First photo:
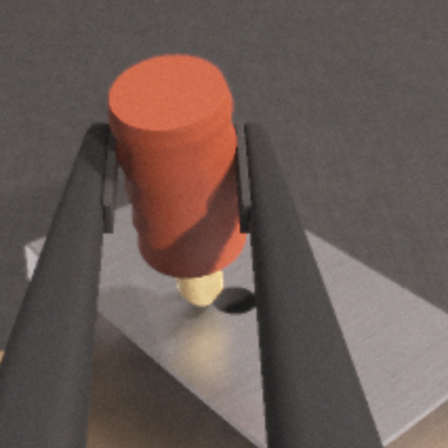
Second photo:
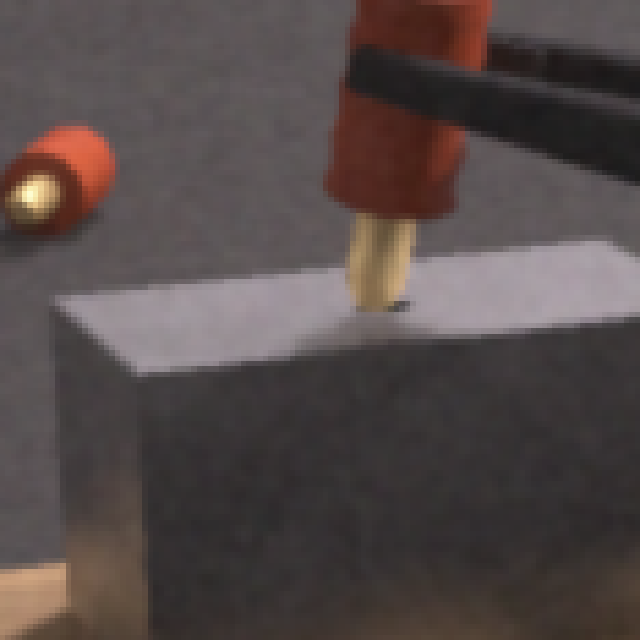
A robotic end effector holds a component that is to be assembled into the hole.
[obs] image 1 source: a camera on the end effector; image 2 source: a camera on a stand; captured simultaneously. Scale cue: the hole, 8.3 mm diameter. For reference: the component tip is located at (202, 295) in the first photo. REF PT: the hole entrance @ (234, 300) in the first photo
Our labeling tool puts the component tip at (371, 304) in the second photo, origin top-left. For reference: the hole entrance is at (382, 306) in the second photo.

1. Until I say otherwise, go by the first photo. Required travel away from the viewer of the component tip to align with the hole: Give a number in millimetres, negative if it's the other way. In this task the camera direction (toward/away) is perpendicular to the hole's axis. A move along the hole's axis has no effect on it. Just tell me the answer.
1
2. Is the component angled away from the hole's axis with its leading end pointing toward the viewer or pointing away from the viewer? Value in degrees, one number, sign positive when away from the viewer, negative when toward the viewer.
15
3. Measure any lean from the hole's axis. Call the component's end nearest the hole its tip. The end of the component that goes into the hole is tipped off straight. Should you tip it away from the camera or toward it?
toward
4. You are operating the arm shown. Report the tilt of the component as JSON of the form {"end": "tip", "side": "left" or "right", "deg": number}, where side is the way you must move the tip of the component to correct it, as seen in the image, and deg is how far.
{"end": "tip", "side": "left", "deg": 6}
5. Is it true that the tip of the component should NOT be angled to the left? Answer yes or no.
no
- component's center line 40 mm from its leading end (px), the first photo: (173, 128)
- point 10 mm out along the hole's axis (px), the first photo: (236, 254)
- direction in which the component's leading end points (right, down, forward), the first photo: [0.13, 0.76, 0.64]
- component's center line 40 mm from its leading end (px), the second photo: (418, 26)
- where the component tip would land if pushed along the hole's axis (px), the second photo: (371, 315)
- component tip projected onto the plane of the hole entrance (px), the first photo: (202, 302)
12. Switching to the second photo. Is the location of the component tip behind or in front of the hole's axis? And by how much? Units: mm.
in front, 6 mm
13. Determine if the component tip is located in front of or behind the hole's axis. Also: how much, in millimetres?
in front, 6 mm
